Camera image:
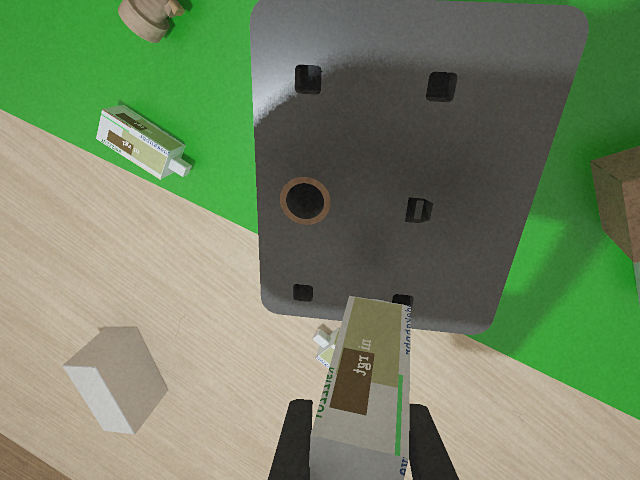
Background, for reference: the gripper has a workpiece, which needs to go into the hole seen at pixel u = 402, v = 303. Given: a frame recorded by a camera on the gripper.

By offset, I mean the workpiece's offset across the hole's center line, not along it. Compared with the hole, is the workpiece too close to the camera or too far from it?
Too close
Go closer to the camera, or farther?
Farther.
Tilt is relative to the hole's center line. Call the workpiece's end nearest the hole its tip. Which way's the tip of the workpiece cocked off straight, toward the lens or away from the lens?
Away
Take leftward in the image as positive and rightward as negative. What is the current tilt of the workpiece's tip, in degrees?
-6°
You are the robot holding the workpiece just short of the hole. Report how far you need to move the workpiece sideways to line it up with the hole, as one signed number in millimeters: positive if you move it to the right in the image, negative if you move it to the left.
+8.1 mm
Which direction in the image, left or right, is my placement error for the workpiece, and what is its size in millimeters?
Left, 8.1 mm
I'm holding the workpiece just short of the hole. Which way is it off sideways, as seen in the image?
Left.
